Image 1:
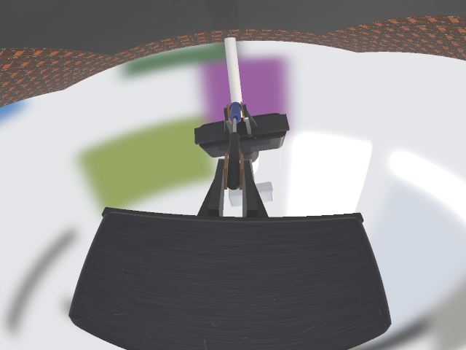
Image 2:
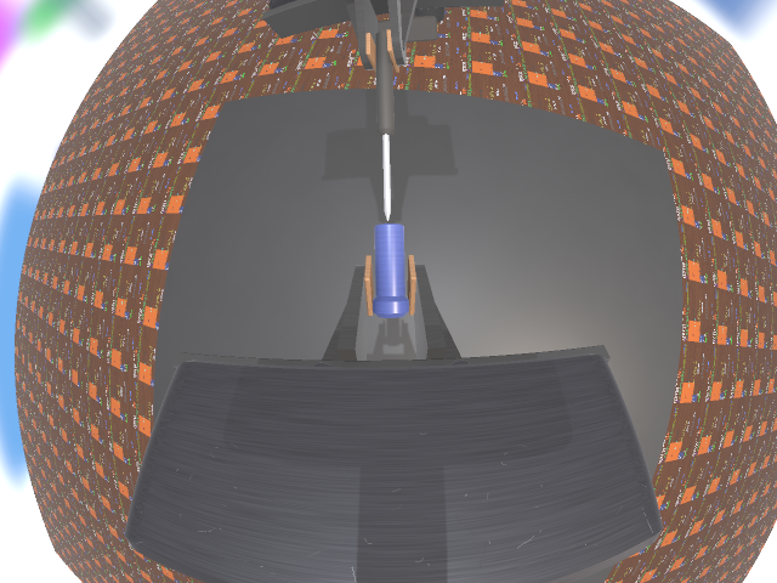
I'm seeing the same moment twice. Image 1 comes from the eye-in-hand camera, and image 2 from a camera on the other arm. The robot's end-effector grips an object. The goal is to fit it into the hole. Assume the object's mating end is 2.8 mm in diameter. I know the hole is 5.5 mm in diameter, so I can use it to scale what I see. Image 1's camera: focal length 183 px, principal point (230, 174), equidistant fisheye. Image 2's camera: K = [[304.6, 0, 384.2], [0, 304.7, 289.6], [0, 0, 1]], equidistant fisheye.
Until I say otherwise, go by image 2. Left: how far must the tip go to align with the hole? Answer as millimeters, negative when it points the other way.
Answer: -0.5
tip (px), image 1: (234, 117)
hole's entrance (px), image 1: (235, 118)
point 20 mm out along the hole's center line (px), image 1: (235, 126)
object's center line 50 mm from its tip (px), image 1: (234, 142)
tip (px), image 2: (387, 221)
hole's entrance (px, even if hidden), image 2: (389, 225)
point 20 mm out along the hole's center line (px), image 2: (388, 177)
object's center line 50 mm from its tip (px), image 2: (385, 112)
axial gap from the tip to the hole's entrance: 2.2 mm
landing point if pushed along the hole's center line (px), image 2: (388, 226)
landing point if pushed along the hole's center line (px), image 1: (234, 116)
